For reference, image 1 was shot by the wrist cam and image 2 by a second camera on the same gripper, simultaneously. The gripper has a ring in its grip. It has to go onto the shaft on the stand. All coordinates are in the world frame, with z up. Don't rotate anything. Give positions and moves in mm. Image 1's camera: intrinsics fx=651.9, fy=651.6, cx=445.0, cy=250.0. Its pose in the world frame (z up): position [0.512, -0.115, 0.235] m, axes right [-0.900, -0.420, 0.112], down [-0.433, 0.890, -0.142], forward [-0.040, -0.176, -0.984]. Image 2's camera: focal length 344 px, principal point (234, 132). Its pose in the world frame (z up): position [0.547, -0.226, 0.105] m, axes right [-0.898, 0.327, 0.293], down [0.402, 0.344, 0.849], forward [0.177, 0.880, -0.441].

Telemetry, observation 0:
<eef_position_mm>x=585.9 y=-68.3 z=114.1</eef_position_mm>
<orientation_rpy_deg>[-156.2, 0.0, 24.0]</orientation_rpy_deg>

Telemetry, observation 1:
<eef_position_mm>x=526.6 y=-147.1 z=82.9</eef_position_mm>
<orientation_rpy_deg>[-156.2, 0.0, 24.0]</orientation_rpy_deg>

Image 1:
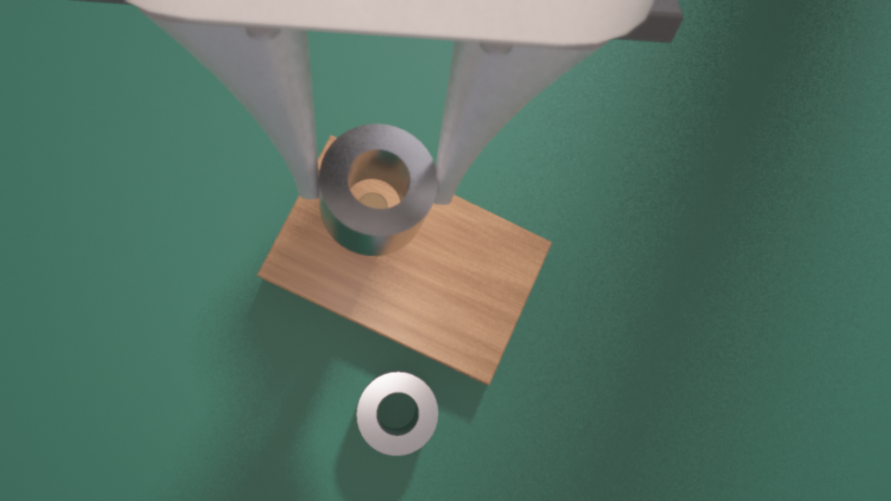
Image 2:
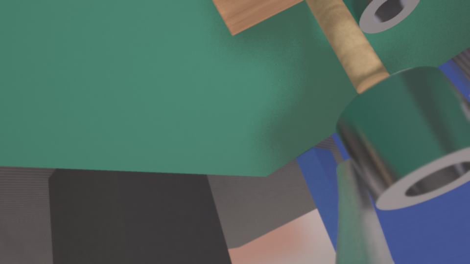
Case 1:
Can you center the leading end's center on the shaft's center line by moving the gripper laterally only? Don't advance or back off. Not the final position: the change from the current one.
x=0.4 y=-0.8 z=0.0
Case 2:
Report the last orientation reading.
[-156.2, 0.0, 24.0]
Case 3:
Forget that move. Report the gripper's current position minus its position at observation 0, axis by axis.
x=-59.3 y=-78.8 z=-31.2
